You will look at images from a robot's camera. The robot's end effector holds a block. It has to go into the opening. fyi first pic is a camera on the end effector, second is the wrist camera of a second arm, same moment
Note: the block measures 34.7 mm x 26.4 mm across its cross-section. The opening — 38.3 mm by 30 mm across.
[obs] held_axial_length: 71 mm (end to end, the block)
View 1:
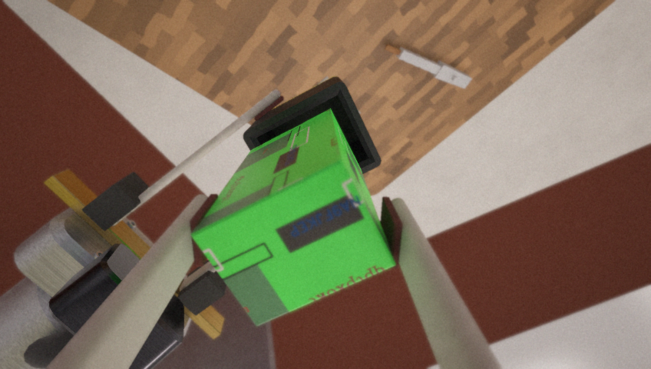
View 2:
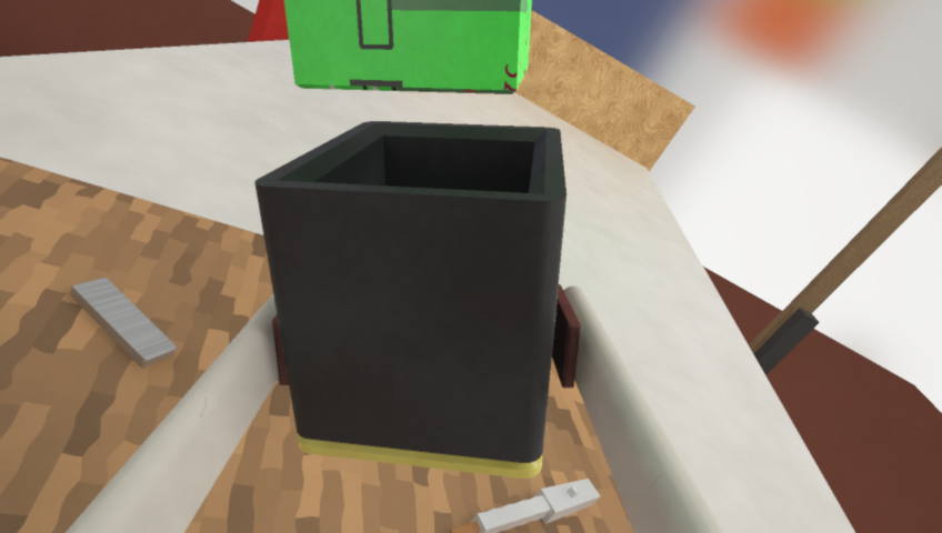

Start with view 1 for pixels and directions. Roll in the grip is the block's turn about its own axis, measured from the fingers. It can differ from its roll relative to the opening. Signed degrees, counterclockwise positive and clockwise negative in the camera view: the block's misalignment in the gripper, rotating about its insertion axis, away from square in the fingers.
29°

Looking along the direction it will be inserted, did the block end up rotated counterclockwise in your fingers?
Yes

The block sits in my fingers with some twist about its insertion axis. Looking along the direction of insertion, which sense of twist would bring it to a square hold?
Clockwise

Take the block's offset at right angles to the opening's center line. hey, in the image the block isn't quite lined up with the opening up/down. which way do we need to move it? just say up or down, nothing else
up

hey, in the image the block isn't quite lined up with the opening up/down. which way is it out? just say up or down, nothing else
down

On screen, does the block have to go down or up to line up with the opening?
Up

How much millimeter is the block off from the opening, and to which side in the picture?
2.5 mm to the left

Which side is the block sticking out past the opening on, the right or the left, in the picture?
left
